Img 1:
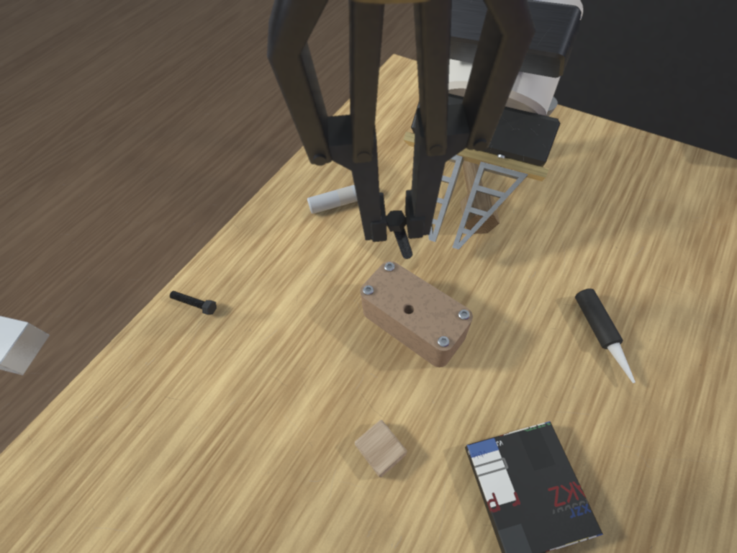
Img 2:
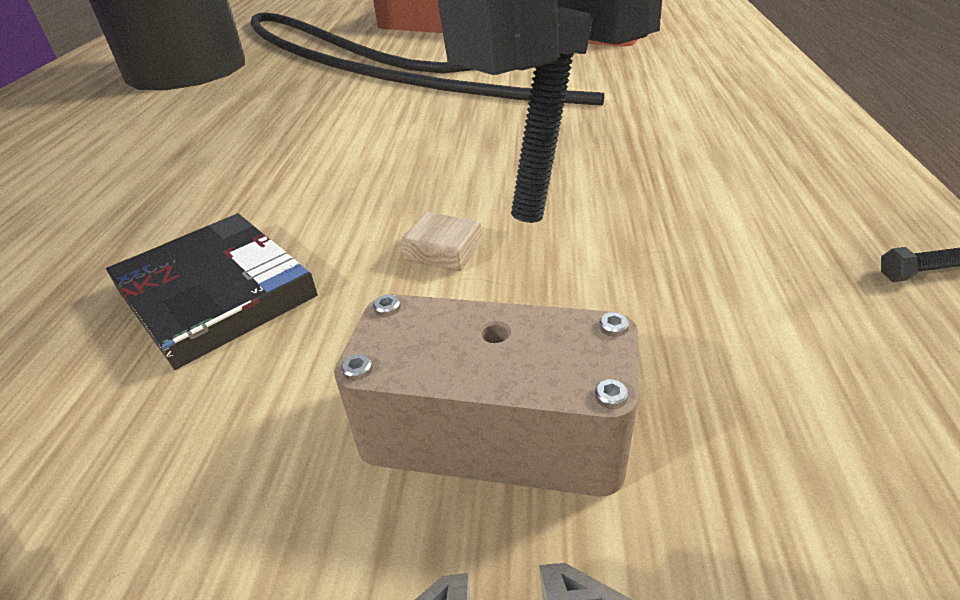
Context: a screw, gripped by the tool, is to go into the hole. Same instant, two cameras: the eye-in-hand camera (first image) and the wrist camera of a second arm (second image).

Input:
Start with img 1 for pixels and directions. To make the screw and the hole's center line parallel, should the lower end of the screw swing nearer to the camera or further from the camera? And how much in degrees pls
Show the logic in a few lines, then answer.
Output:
Lower end at x=407, y=254
30 mm back along its center line: x=396, y=221
If it were straight, that would be at x=409, y=219
The difference has a component of 1.9 px nearer to the camera
At about 1.64 px/mm, that's 1.9 / 1.64 = 1.2 mm
Its top leans asin(1.2 / 30) = 2° that way, so its lower end points further from the camera
Final answer: 2 deg nearer

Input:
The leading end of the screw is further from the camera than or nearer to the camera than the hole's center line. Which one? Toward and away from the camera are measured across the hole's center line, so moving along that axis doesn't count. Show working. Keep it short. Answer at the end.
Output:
Img 1: lower end at x=407, y=254, hole at x=408, y=308
Img 2: lower end at x=526, y=216, hole at x=494, y=331
Let g be the gap along the axis, d the offset away from img 1's camera, and s the offset to the right in img 1
s ≈ -2.3 mm
In img 1 it looks 29.0 mm out along the axis: 0.45 g + 0.89 d + 0.01 s = 29.0
In img 2 it looks 20.3 mm out along the axis: 0.74 g - 0.63 d - 0.25 s = 20.3
Solving: g = 38.0 mm, d = 13.4 mm
Final answer: further

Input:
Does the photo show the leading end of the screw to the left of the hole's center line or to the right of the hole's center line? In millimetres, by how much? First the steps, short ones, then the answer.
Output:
Lower end at x=407, y=254, hole at x=408, y=308
Gap along the axis ≈ 38.1 mm
Pushed straight in, it lands at x=406, y=289
Its miss has a component of 3.9 px to the left
Scale that way ≈ 1.65 px/mm
Offset = 3.9 / 1.65 = 2.4 mm
Final answer: 2.4 mm left

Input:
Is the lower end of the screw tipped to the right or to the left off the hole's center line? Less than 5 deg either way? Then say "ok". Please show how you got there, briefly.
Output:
Lower end at x=407, y=254
30 mm back along its center line: x=396, y=221
If it were straight, that would be at x=409, y=219
The difference has a component of 12.9 px to the left
At about 2.09 px/mm, that's 12.9 / 2.09 = 6.2 mm
Its top leans asin(6.2 / 30) = 12° that way, so its lower end points to the right
Final answer: right
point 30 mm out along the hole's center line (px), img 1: x=410, y=283
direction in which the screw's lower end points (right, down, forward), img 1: [0.26, 0.49, 0.83]
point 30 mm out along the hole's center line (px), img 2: x=488, y=222
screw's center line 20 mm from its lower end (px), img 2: x=546, y=102
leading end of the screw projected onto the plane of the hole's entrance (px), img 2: x=528, y=365
